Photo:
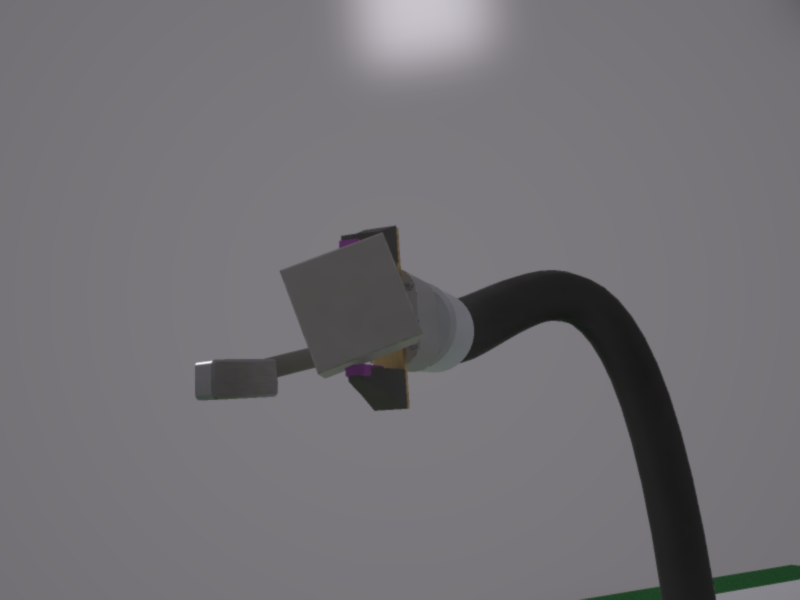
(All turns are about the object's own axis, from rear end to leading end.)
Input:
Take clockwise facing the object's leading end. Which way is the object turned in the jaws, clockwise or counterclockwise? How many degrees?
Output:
18° counterclockwise

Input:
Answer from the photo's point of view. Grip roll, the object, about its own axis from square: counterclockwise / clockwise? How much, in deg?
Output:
18° counterclockwise
